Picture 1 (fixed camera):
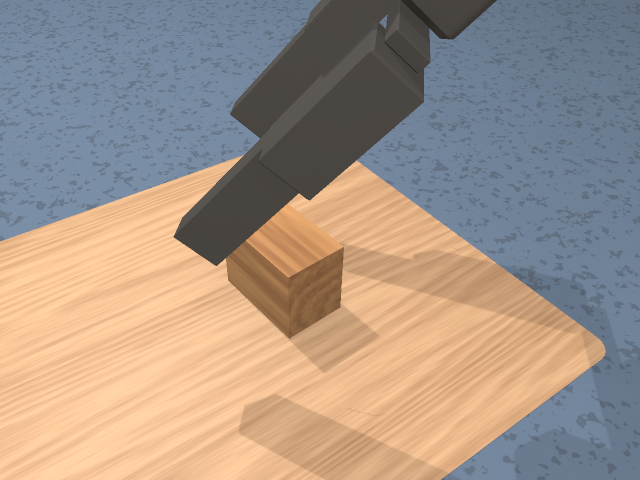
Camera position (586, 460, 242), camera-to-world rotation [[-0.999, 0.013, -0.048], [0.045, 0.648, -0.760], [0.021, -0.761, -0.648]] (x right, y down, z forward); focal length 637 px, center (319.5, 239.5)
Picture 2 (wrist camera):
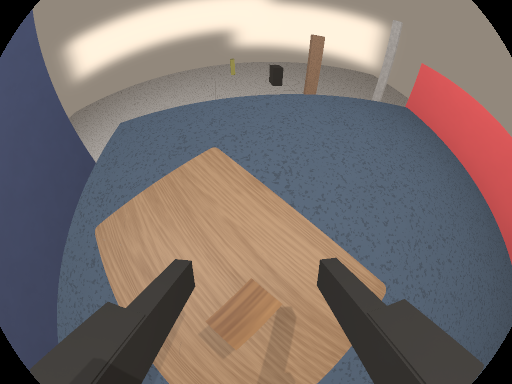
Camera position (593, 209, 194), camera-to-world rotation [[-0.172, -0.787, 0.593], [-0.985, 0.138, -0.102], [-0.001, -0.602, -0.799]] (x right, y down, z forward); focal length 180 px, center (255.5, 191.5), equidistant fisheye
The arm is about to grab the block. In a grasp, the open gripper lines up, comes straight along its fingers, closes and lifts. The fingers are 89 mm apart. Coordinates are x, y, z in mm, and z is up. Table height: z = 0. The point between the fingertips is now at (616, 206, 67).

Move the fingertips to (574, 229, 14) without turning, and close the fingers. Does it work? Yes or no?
No

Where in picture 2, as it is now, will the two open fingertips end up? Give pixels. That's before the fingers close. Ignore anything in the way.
(192, 325) and (287, 328)

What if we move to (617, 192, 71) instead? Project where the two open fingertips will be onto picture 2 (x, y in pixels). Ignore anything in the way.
(210, 269) and (335, 265)

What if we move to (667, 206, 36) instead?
(202, 229) and (292, 229)
